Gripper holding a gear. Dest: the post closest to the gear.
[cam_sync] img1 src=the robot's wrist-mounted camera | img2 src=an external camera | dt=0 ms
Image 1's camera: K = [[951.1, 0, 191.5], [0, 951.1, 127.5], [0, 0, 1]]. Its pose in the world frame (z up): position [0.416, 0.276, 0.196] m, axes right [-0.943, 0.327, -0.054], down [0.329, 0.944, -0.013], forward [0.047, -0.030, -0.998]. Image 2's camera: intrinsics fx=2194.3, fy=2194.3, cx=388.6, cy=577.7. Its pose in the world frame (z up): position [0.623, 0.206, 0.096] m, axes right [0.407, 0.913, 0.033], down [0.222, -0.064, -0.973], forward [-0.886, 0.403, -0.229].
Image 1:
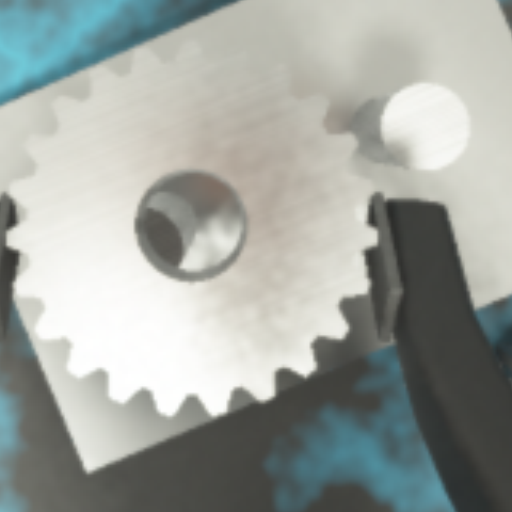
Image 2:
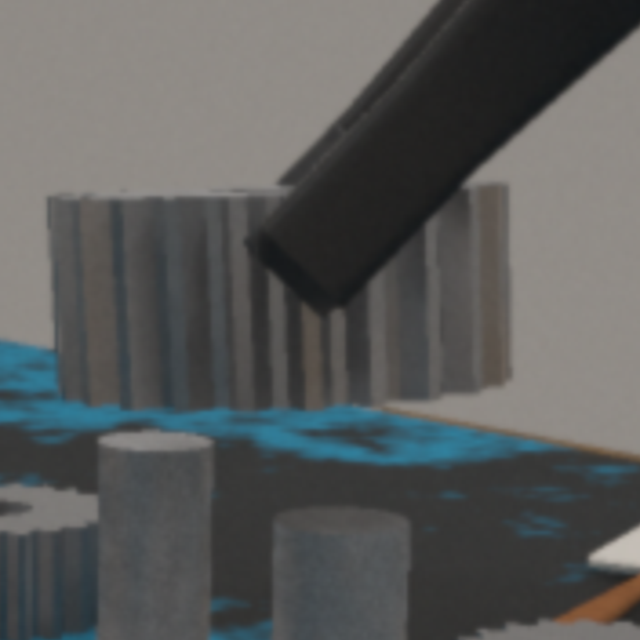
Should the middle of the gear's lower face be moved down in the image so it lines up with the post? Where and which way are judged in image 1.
Yes
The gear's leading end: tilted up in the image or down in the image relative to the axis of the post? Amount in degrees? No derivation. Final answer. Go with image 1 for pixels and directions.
Down, 3°
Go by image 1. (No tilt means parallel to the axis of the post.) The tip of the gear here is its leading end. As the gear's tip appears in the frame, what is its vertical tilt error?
Tip tilted down
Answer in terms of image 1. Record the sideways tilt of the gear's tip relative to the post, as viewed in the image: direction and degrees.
Left, 2°
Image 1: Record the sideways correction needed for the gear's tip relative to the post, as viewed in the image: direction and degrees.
Right, 2°
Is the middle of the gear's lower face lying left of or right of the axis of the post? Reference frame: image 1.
Right
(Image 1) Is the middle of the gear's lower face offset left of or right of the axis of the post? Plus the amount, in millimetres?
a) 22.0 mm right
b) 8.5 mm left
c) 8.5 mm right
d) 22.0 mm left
c
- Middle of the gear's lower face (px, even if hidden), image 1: (193, 221)
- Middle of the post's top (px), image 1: (140, 249)
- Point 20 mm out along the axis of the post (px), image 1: (124, 267)
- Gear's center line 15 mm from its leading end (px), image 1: (191, 224)
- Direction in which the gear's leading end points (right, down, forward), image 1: [0.01, 0.07, 1.00]
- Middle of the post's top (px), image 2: (342, 520)
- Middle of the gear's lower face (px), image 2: (285, 385)
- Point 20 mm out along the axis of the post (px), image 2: (348, 308)
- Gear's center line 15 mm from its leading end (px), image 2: (279, 228)
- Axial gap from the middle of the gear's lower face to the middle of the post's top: 11.5 mm
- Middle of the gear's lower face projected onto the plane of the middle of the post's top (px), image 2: (283, 502)
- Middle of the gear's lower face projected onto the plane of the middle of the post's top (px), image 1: (197, 214)
